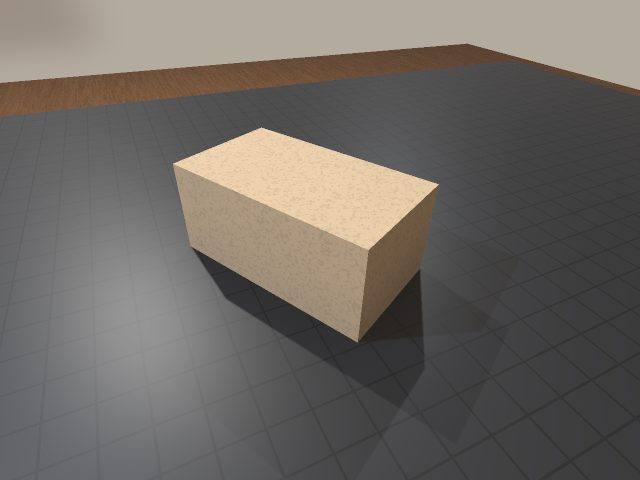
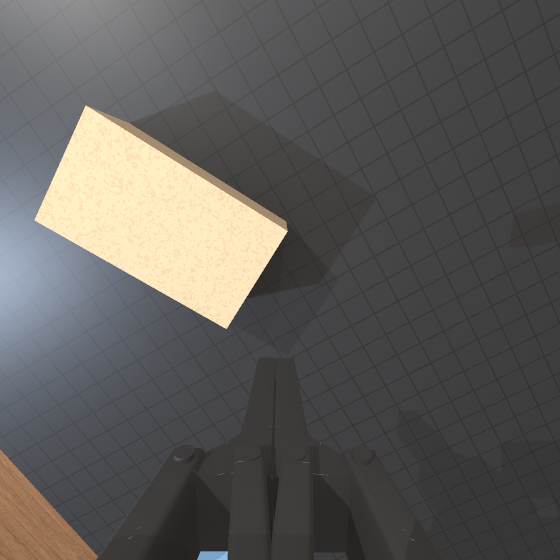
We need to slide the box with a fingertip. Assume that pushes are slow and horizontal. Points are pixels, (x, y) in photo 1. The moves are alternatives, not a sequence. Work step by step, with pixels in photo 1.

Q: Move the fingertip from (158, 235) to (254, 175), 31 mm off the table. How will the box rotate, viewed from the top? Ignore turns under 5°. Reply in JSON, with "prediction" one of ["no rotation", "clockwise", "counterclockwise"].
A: Center of mass: (302, 218)
Looking along the push, its line passes 54 mm left of the center of mass.
Pushing on the left turns it clockwise.
Answer: {"prediction": "clockwise"}

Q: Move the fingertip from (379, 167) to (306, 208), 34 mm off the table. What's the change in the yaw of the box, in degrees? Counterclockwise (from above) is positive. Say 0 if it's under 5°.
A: Center of mass: (302, 218)
The line of the push goes through the center of mass.
That leaves almost no lever to turn it.
Answer: 0

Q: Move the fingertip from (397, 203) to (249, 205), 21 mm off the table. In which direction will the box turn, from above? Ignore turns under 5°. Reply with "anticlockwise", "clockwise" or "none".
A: Center of mass: (302, 218)
Looking along the push, its line passes 29 mm right of the center of mass.
Pushing on the right turns it counterclockwise.
Answer: anticlockwise

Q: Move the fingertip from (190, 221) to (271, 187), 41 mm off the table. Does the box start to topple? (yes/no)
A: Center of mass: (302, 218)
The push is 41 mm up, and the edge of the base is 42 mm past the center of mass.
Tipping takes table friction over about 1.0, and most tables have less.
Answer: no

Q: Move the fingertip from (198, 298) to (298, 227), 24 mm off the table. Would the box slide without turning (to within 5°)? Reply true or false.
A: Center of mass: (302, 218)
The line of the push goes through the center of mass.
That leaves almost no lever to turn it.
Answer: true

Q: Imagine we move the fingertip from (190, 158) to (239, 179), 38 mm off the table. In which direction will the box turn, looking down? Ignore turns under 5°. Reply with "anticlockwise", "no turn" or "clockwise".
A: Center of mass: (302, 218)
The line of the push goes through the center of mass.
That leaves almost no lever to turn it.
Answer: no turn
